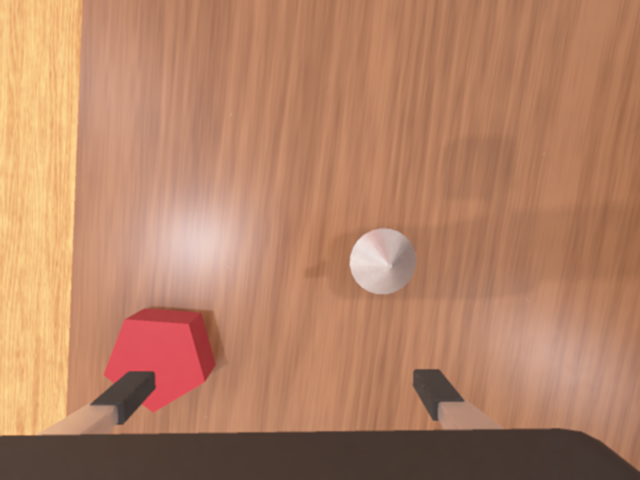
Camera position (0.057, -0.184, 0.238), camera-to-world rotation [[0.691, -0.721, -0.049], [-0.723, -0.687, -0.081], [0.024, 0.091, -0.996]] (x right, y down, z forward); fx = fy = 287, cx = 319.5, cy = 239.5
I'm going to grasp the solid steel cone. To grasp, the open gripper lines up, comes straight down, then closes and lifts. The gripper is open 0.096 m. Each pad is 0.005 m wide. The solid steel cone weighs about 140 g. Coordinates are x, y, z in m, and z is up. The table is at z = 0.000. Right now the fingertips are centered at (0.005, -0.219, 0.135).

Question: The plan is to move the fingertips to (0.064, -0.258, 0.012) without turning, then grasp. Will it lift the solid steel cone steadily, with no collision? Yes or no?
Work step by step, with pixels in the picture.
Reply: Open fingertips: (326, 272) and (445, 272)
Their height above the table: 0.012 m
Way in: clear.
The fingers overlap it by 0.006 m from their tips.
They meet a corner or a slope.
That's too steep for friction to hold.
Answer: No
